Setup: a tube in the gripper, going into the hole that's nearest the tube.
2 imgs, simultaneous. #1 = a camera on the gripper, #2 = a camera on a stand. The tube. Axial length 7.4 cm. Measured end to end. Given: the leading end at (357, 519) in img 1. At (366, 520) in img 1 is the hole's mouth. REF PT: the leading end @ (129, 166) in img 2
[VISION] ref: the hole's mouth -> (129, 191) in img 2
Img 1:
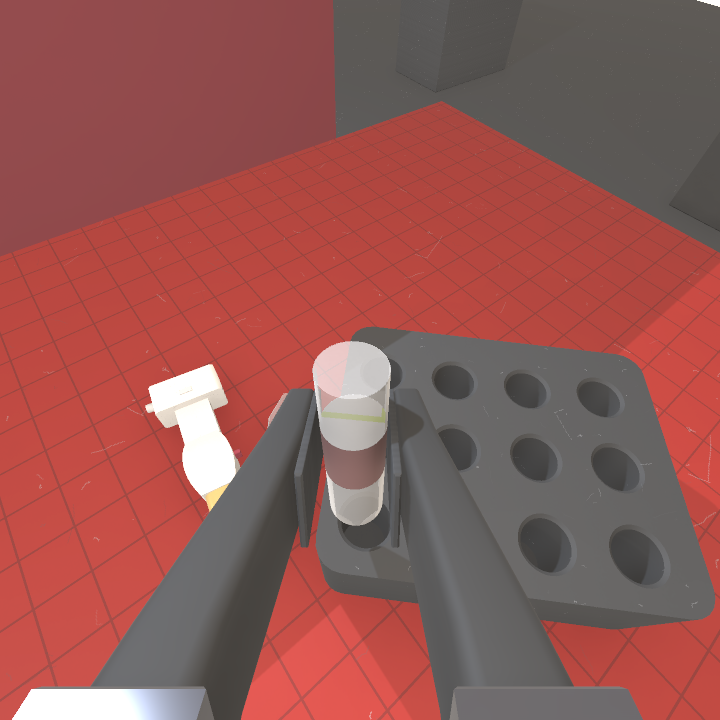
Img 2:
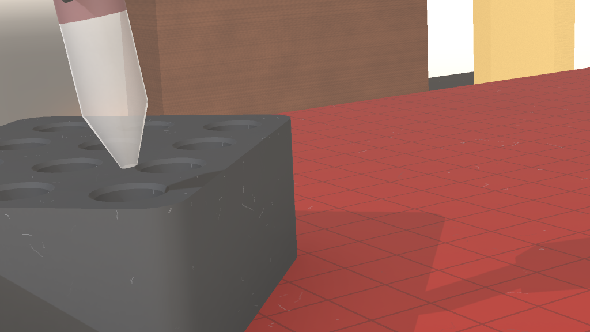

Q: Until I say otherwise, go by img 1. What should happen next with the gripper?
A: Tilt the tube's top 2° right and 8° down in the image, pivoting on its leading end. Move the tube 3.3 mm right and 1.5 mm up in the image. Then slide it straight in.
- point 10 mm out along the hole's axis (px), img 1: (367, 512)
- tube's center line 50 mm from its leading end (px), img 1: (354, 434)
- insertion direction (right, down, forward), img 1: [-0.04, 0.59, 0.81]
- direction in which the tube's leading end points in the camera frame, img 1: [-0.01, 0.70, 0.71]
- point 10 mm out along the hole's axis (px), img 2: (125, 152)
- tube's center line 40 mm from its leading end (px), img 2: (90, 4)
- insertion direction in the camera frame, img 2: [0.05, 0.98, 0.21]
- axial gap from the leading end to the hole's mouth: 7.3 mm
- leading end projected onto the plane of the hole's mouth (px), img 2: (131, 195)
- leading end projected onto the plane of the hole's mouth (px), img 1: (356, 524)

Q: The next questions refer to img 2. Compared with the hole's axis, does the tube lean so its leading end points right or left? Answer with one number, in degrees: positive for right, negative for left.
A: 9

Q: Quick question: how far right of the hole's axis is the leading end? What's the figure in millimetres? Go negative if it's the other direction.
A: 0.5
